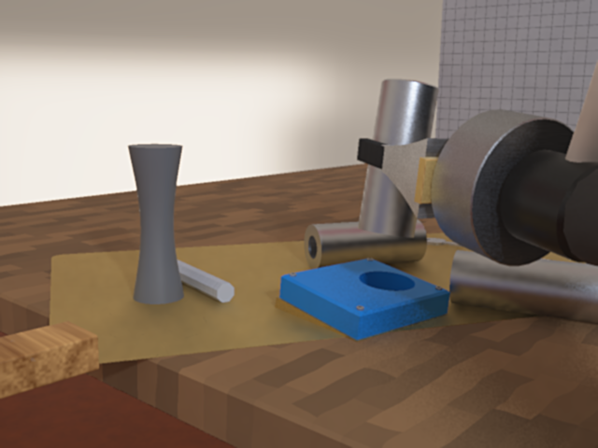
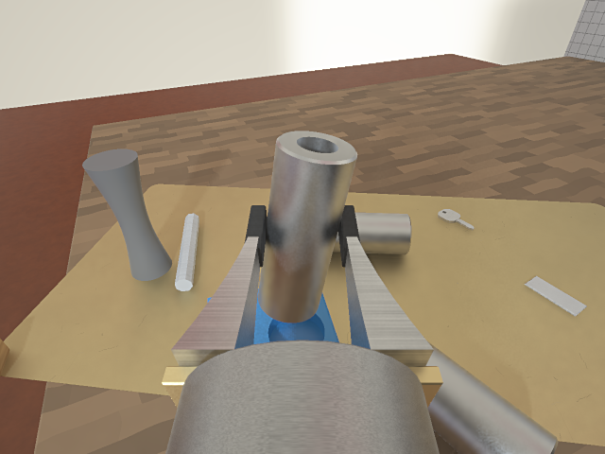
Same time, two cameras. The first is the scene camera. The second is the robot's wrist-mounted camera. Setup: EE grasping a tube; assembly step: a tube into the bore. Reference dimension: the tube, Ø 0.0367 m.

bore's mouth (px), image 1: [387, 280]
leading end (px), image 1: [385, 232]
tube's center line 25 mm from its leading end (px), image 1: [392, 194]
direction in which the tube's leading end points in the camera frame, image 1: [-0.15, 0.99, 0.07]
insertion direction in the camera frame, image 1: [-0.08, 0.96, 0.26]
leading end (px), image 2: [288, 298]
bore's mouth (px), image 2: [296, 331]
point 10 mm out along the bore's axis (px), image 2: [296, 322]
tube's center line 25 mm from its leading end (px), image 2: [294, 266]
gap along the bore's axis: 33.0 mm
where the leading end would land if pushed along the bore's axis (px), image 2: [290, 328]
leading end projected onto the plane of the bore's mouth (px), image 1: [380, 280]
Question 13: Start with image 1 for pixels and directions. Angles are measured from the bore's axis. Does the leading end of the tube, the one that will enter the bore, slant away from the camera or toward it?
toward
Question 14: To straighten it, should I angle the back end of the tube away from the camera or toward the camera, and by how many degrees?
Toward the camera, 11.9 degrees
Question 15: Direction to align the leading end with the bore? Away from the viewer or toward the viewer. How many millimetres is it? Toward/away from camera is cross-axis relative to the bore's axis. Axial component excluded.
away, 1.1 mm
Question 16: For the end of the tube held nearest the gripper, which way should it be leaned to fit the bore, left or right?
left
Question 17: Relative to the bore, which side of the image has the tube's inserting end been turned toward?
Left
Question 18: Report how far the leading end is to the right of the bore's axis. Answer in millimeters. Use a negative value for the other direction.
-4.5
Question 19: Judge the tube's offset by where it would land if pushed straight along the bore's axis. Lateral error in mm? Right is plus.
-4.5 mm
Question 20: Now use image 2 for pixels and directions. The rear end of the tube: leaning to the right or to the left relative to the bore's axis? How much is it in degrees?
right, 9.3°
